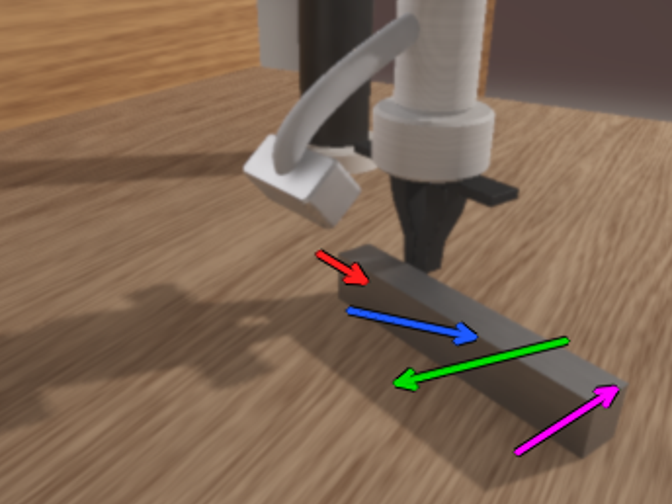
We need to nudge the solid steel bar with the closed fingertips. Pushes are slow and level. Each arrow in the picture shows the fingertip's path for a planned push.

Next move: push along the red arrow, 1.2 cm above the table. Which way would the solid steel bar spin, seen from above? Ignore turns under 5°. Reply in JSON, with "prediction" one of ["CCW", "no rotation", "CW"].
{"prediction": "no rotation"}
